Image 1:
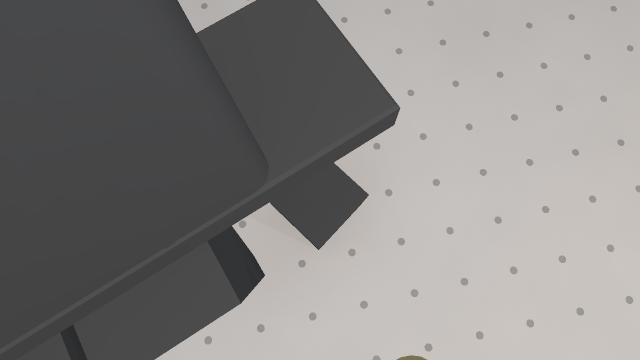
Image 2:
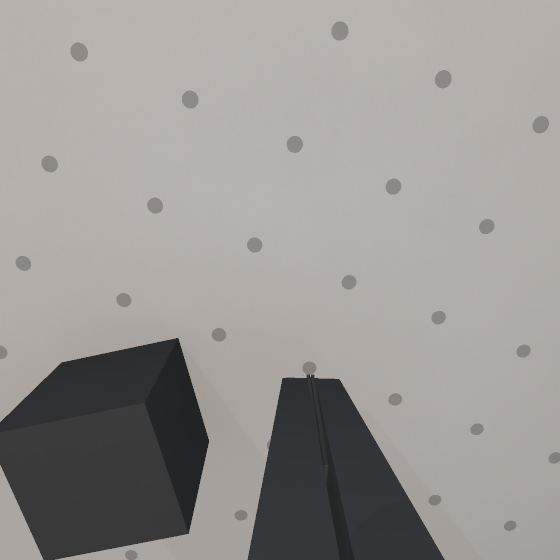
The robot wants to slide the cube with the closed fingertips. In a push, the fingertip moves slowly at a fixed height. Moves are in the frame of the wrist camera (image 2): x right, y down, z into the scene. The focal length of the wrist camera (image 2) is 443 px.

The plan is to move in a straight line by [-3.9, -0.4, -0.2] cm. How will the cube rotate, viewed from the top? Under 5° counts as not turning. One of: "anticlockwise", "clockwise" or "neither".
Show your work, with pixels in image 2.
The push goes from [309, 393] to [133, 378].
In image 2, it goes mostly left.
The center of mass is at [118, 438]. Projected to the push's height, it's at [123, 428].
The push's line passes above the center of mass.
Pushing left, above the center of mass, turns it counterclockwise.
Answer: anticlockwise

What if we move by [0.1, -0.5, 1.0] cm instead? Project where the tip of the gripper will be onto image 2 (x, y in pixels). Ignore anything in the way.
[309, 362]
